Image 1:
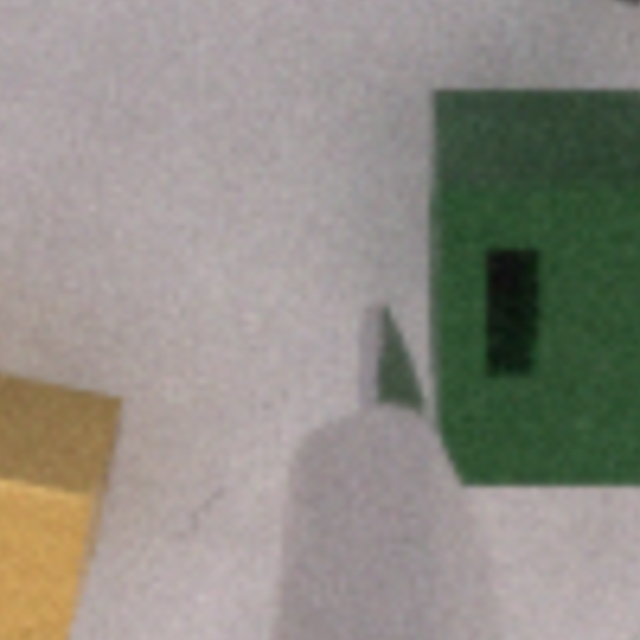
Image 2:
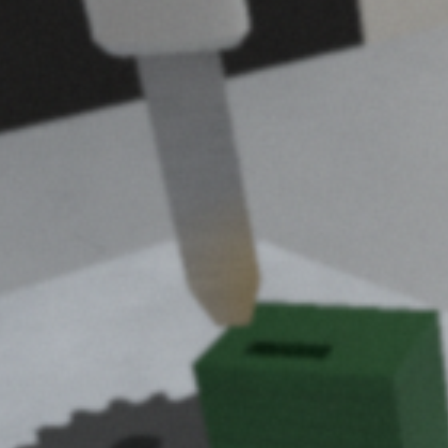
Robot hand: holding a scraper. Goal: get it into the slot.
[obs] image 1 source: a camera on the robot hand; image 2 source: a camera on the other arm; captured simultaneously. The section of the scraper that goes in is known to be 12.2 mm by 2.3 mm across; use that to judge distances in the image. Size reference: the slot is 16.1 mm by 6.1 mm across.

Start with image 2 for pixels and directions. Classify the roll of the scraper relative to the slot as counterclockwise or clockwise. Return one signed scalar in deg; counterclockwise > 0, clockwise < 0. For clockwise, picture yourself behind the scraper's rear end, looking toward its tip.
24

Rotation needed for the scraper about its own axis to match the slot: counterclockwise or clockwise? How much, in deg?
clockwise, 24 degrees

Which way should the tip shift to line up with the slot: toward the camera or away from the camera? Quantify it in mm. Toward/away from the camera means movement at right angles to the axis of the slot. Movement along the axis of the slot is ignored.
away, 12 mm

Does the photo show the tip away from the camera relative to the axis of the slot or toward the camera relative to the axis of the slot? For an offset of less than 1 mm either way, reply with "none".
toward

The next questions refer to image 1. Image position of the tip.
(392, 327)

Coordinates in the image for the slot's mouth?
(511, 312)

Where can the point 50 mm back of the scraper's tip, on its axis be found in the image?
(394, 526)

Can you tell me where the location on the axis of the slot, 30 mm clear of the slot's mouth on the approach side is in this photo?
(529, 411)

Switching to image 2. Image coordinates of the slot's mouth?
(288, 348)

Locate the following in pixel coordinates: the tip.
(233, 324)

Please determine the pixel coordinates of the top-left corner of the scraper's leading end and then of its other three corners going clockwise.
(217, 325), (249, 321), (249, 324), (217, 327)

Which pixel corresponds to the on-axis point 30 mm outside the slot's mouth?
(260, 193)

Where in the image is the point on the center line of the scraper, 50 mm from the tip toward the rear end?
(171, 25)

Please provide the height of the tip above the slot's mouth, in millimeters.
11 mm

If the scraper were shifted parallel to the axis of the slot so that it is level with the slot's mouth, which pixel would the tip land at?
(245, 382)

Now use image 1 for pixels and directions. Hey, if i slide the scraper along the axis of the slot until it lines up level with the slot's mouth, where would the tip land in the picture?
(391, 293)
